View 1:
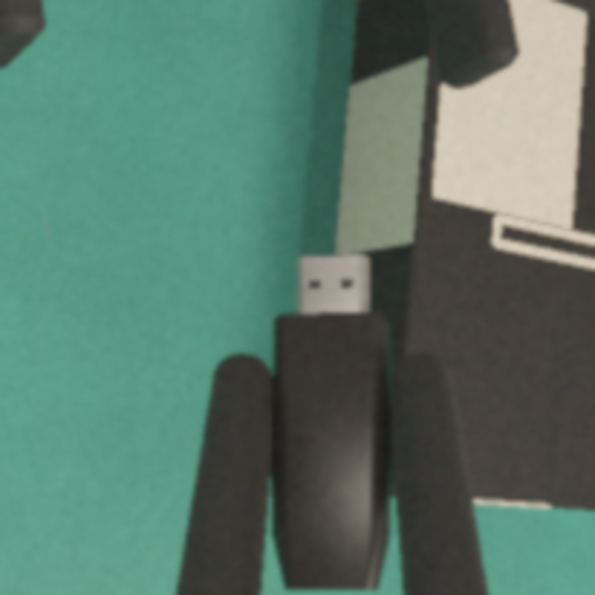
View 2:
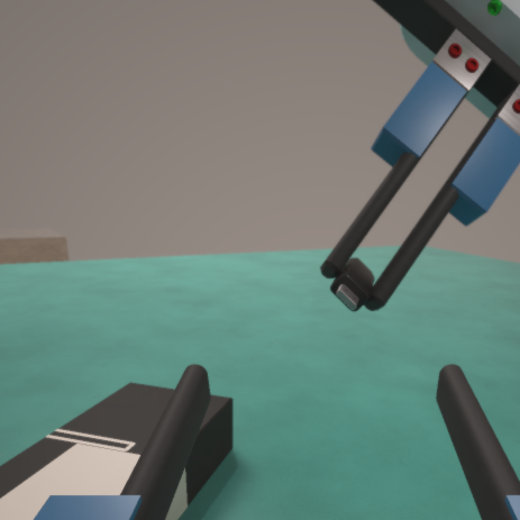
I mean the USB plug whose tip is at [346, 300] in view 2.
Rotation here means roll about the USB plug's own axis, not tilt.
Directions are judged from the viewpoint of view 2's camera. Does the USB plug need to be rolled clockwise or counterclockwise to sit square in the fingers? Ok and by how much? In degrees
counterclockwise, 8°
